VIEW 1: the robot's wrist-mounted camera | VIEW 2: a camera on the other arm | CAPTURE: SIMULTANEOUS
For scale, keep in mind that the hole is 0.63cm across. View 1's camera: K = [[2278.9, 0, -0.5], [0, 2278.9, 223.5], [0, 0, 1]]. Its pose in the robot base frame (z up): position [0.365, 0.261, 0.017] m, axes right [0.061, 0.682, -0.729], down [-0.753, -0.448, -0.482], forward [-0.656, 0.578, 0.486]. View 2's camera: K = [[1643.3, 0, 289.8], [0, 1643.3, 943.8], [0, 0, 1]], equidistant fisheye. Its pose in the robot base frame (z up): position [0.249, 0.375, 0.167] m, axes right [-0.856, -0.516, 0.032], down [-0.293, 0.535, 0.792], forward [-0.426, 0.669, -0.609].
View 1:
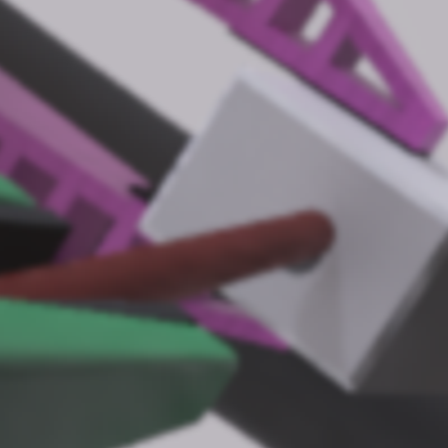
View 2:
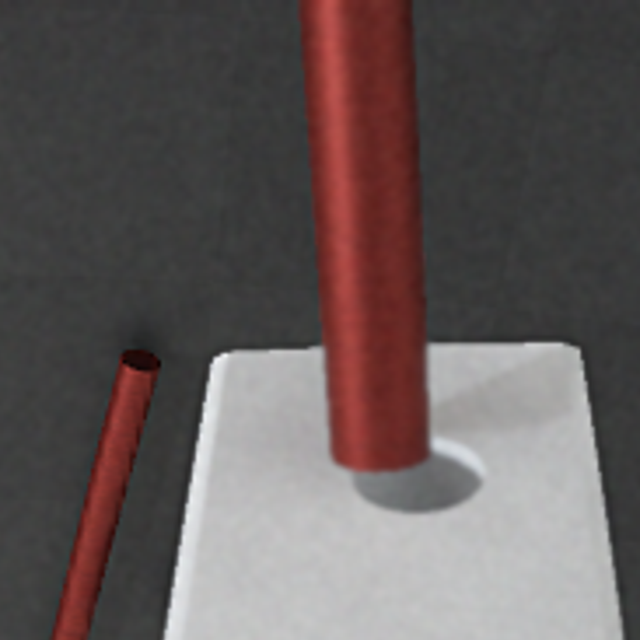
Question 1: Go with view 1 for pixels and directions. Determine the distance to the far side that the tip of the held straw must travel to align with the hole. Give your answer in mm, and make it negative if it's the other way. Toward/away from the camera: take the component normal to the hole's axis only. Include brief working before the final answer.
View 1: tip at x=311, y=233, hole at x=297, y=243
View 2: tip at x=380, y=453, hole at x=418, y=474
Let g be the gap along the axis, d the offset away from view 1's camera, and s the offset downward in view 1
s ≈ -1.2 mm
In view 1 it looks -1.2 mm out along the axis: 0.39 g + 0.92 d + 0.01 s = -1.2
In view 2 it looks 1.1 mm out along the axis: 0.82 g - 0.53 d + 0.24 s = 1.1
Solving: g = 0.7 mm, d = -1.6 mm
Final answer: 1.6

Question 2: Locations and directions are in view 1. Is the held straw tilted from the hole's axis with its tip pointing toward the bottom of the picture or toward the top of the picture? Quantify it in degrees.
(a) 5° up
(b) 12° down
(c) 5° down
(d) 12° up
a

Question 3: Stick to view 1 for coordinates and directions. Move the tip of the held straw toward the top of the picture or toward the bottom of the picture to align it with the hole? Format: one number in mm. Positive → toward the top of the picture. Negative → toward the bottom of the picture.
-1.2

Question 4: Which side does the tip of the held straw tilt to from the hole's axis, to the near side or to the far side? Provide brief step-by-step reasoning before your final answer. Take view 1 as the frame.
Tip at x=311, y=233
50 mm back along its center line: x=174, y=270
If it were straight, that would be at x=66, y=192
The difference has a component of 111.5 px to the near side
At about 11.34 px/mm, that's 111.5 / 11.34 = 9.8 mm
Its back end leans asin(9.8 / 50) = 11° that way, so its tip points to the far side
Final answer: far side
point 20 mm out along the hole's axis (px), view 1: x=210, y=230
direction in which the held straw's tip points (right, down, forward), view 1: [0.34, -0.05, 0.94]
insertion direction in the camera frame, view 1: [0.50, 0.07, 0.86]
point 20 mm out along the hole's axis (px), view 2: x=399, y=83
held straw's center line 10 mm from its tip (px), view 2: x=370, y=253
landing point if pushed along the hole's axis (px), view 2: x=381, y=464
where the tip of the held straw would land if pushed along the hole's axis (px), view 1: x=314, y=234

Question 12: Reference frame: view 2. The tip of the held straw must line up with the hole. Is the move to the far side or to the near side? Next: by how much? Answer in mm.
1.0 mm to the near side

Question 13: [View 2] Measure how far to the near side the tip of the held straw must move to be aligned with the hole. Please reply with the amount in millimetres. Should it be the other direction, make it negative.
1.0

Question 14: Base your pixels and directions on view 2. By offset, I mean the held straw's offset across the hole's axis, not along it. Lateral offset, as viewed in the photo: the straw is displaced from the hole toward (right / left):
Left

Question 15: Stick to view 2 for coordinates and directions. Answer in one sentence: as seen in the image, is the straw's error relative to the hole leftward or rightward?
Its error is leftward.
